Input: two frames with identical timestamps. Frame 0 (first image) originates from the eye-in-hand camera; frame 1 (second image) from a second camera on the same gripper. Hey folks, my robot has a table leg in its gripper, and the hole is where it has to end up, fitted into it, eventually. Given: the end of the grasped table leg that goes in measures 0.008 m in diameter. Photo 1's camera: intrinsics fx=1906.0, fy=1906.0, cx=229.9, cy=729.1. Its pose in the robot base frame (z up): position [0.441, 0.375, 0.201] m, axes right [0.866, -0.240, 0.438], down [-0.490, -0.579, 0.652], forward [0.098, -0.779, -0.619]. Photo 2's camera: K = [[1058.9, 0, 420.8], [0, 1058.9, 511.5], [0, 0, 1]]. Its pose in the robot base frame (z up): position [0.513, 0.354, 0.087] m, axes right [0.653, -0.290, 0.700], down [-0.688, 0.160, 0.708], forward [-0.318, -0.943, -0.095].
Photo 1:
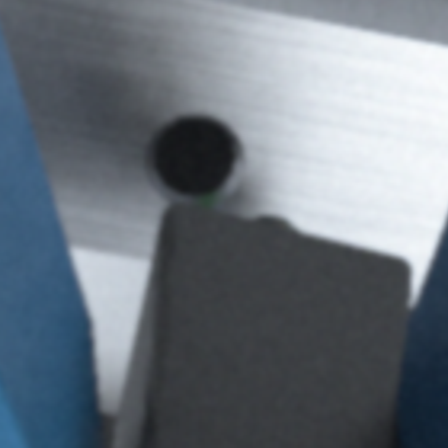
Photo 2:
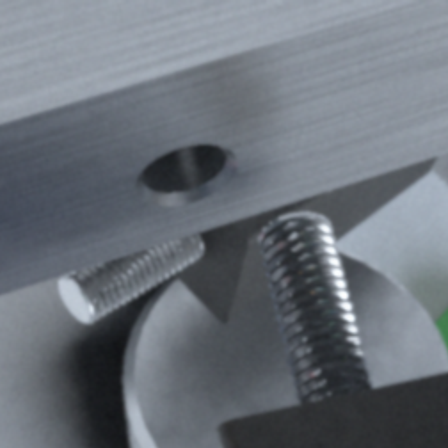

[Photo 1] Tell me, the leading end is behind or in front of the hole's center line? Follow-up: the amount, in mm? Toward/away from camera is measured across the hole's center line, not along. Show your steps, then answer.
Photo 1: leading end at (269, 248), hole at (195, 162)
Photo 2: leading end at (294, 231), hole at (187, 176)
Let g be the gap along the axis, d the offset away from photo 1's camera, and s the offset to the right in photo 1
s ≈ 6.6 mm
In photo 1 it looks 9.3 mm out along the axis: 0.42 g + 0.91 d - 0.03 s = 9.3
In photo 2 it looks 8.5 mm out along the axis: 0.87 g + 0.47 d - 0.14 s = 8.5
Solving: g = 6.9 mm, d = 7.2 mm
Final answer: 7.2 mm behind

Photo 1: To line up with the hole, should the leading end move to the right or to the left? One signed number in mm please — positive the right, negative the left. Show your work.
Leading end at (269, 248), hole at (195, 162)
Gap along the axis ≈ 6.9 mm
Pushed straight in, it lands at (264, 218)
Its miss has a component of 62.6 px to the right
Scale that way ≈ 9.46 px/mm
Offset = 62.6 / 9.46 = 6.6 mm
Final answer: -6.6

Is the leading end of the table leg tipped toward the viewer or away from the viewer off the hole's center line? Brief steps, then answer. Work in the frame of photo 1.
If it were straight, the table leg would be seen about 27° from end-on
It's seen about 23° from end-on
Its rear end leans 27 - 23 = 4° toward the viewer, so its leading end points away from the viewer
Final answer: away

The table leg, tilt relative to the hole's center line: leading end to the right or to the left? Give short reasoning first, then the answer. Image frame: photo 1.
Leading end at (269, 248)
30 mm back along its center line: (258, 378)
If it were straight, that would be at (291, 399)
The difference has a component of 30.6 px to the left
At about 10.88 px/mm, that's 30.6 / 10.88 = 2.8 mm
Its rear end leans asin(2.8 / 30) = 5° that way, so its leading end points to the right
Final answer: right

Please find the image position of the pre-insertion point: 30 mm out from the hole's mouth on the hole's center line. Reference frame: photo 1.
(207, 301)

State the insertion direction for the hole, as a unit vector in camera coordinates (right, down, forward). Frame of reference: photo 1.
[-0.05, -0.66, 0.75]

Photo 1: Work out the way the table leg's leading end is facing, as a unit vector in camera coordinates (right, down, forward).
[0.05, -0.60, 0.80]

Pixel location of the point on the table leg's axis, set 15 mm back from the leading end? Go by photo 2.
(327, 362)

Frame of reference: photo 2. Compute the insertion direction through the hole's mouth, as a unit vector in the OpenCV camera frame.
[-0.36, -0.92, 0.16]

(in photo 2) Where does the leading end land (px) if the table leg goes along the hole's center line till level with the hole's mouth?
(272, 174)

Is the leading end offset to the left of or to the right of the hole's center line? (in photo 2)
right

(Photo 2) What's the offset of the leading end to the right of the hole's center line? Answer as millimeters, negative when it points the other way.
+8.2

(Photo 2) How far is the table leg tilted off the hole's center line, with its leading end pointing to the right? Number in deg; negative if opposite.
+6
